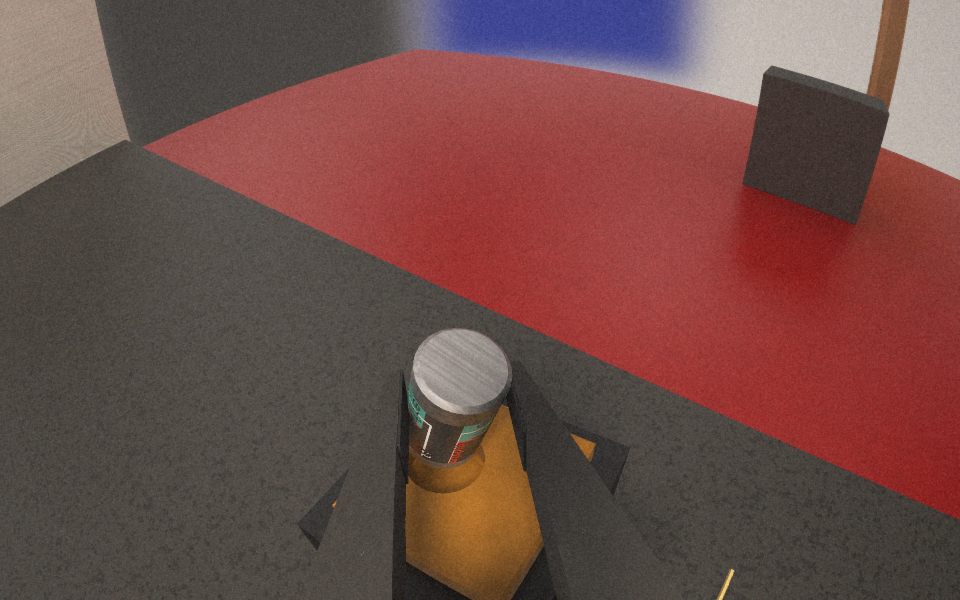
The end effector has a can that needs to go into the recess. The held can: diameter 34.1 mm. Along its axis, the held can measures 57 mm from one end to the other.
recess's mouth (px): (444, 458)
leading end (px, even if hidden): (440, 433)
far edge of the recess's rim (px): (439, 427)
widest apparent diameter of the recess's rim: 80 px
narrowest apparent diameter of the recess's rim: 66 px
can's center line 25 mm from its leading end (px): (449, 407)
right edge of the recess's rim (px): (484, 452)
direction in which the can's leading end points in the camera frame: [-0.20, 0.63, 0.75]
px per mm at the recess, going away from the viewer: 1.8
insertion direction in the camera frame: [0.04, 0.79, 0.61]
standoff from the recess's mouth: 17.7 mm
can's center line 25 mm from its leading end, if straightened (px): (434, 395)
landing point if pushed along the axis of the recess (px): (444, 455)

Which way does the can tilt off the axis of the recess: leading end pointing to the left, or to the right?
left

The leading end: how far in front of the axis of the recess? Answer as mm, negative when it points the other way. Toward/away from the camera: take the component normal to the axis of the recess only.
-1.7

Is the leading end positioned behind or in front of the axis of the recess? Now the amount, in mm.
behind, 1.7 mm

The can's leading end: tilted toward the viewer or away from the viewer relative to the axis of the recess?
away

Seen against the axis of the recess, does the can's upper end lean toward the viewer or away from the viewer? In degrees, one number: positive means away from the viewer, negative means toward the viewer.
-14.5
